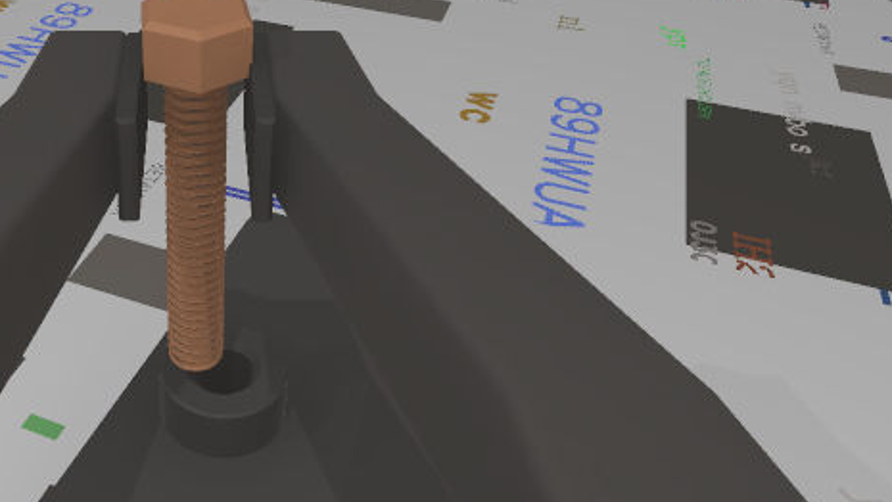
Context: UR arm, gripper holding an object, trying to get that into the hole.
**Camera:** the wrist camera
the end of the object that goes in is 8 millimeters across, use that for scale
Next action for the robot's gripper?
Move the object 4.1 mm right. Then guide it straight in.
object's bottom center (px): (195, 352)
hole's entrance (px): (223, 366)
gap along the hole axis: 2.4 mm
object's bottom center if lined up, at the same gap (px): (224, 353)
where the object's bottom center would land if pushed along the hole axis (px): (195, 365)
